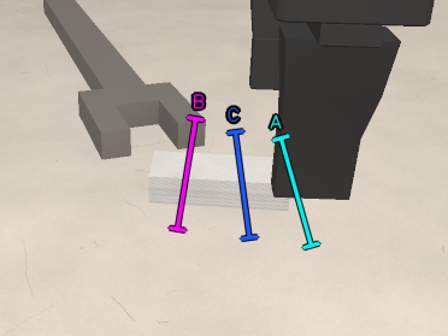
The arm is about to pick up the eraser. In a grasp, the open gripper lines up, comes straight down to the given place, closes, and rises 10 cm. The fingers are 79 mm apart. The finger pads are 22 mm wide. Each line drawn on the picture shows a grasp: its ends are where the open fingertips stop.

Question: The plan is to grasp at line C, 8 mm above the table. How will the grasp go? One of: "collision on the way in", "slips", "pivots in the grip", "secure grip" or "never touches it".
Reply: secure grip
